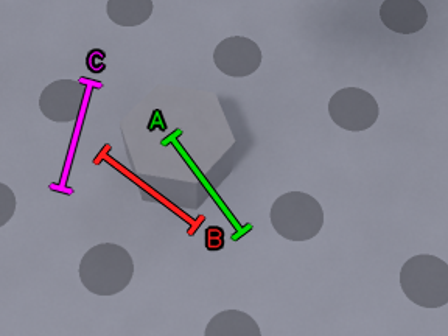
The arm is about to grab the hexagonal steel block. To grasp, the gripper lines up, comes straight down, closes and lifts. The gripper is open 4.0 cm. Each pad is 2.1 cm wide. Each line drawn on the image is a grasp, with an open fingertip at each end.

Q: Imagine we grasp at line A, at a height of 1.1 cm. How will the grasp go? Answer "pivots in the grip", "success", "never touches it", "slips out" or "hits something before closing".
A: hits something before closing
